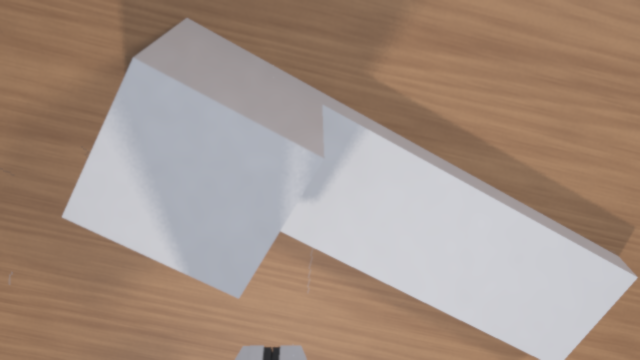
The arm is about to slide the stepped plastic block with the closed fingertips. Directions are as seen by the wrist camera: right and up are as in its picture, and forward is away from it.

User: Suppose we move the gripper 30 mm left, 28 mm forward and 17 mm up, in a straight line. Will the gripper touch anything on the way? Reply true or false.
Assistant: false
